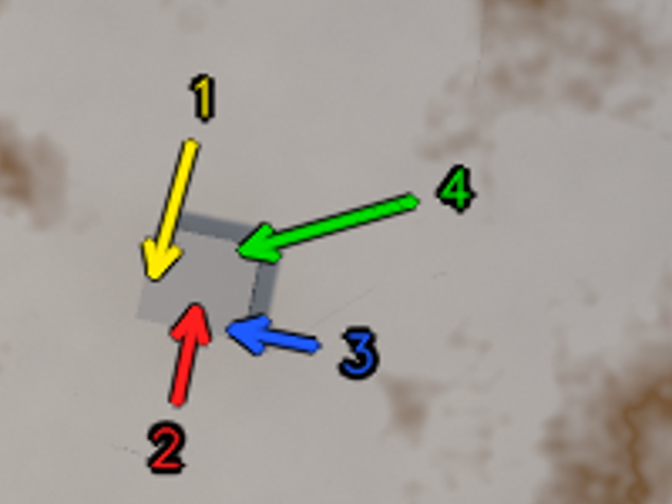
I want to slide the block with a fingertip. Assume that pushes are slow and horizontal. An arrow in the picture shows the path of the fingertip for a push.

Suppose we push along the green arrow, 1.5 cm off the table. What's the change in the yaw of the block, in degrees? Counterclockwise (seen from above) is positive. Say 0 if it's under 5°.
7
